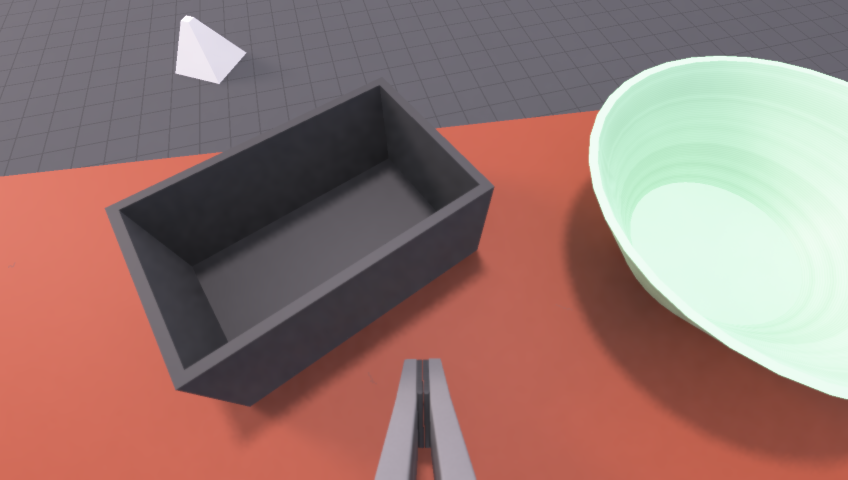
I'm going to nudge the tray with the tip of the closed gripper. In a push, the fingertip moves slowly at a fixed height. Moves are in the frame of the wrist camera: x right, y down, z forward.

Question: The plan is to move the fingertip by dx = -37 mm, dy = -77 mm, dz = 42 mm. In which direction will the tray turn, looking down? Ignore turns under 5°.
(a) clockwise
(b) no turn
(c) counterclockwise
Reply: c

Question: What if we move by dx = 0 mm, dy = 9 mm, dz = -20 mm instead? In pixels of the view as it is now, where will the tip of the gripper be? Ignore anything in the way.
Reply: (422, 434)

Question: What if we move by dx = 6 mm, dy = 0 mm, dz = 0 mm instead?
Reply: (439, 384)
